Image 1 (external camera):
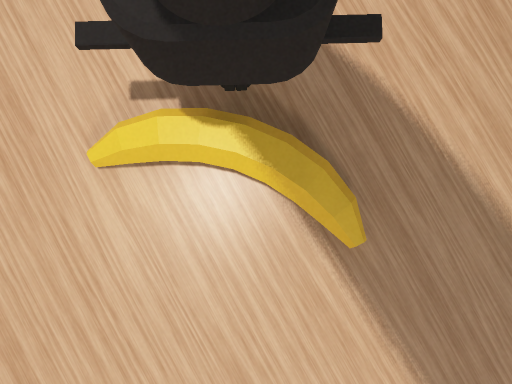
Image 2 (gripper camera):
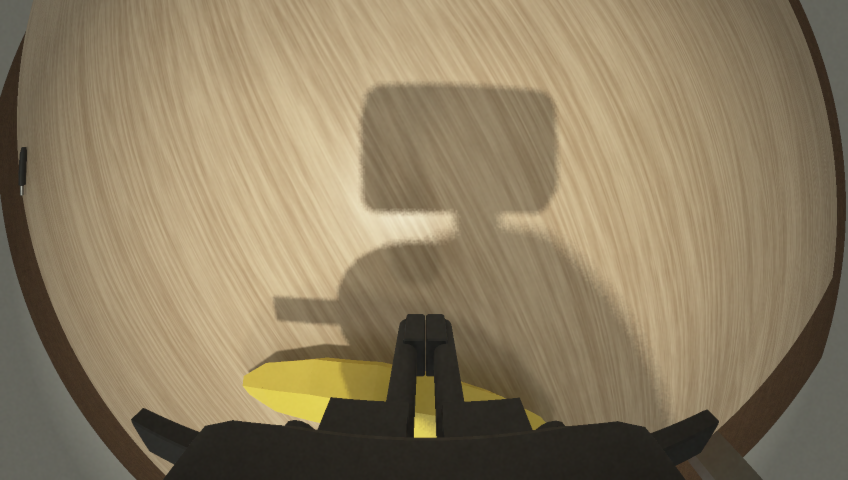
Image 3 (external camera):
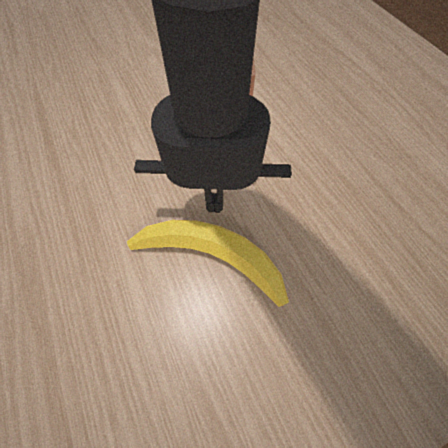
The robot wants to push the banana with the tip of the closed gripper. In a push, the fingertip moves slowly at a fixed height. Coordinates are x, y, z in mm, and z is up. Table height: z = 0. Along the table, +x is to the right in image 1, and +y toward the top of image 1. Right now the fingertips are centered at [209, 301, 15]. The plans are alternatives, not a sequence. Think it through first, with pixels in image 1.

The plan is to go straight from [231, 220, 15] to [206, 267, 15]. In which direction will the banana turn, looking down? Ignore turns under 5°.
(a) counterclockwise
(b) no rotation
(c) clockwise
Center of mass: [237, 156]
Path: [273, 219] to [229, 136]
Looking along the push, its line passes 1 mm right of the center of mass.
The fingertip meets that side 51° from head-on, so it slides along it, and the force ends up right of the center of mass.
That turns it counterclockwise.
Answer: a

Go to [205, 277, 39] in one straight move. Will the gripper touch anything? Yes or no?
Path of the gripper's tip: [235, 79] to [225, 109]
Height above the table: 15 mm to 39 mm
Nothing is in the way.
Answer: No
